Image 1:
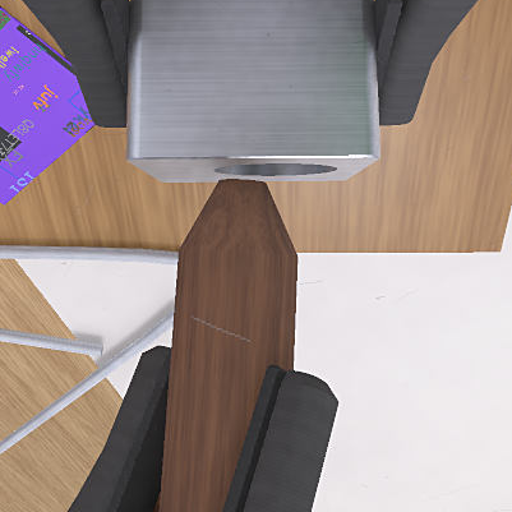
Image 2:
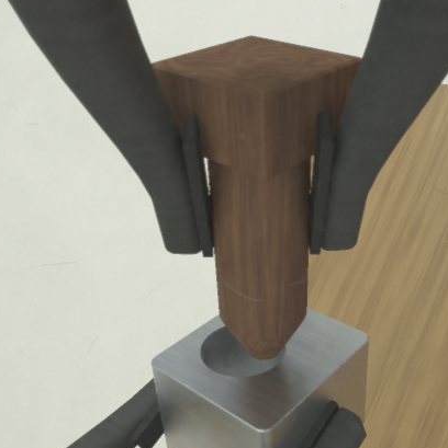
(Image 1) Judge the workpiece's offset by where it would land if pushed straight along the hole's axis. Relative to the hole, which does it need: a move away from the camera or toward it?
toward
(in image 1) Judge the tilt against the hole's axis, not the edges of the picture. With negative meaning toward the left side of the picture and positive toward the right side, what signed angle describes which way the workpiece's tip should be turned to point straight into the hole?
-4°
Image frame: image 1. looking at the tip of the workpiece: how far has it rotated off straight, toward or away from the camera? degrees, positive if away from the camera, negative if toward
+2°
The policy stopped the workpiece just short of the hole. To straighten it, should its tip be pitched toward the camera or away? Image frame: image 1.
Its tip should be pitched toward the camera.
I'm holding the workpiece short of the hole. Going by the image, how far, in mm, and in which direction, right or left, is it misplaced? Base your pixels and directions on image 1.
5.7 mm, left
